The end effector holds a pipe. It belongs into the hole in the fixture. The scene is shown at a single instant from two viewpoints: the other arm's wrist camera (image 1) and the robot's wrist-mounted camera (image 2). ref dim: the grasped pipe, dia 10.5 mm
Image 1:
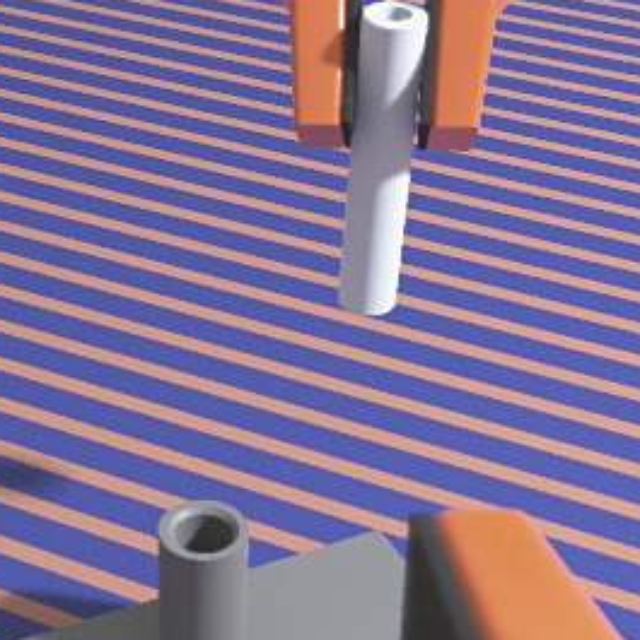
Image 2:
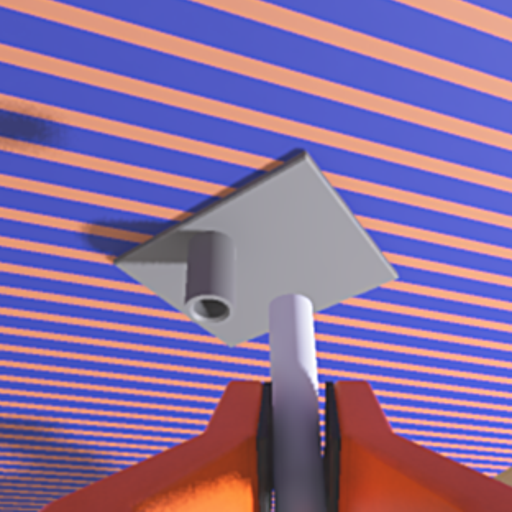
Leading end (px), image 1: (366, 299)
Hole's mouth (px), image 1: (203, 529)
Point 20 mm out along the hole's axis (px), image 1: (205, 442)
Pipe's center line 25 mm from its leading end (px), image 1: (378, 178)
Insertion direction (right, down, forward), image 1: [0.00, 0.75, 0.66]
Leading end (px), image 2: (289, 307)
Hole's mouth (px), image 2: (210, 311)
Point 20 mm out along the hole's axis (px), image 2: (208, 364)
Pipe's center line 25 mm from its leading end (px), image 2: (294, 398)
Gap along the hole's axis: 27.7 mm
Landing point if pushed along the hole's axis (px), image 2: (285, 224)
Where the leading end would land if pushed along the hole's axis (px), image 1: (354, 418)
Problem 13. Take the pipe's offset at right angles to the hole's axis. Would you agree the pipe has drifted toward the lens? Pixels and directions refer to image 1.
No
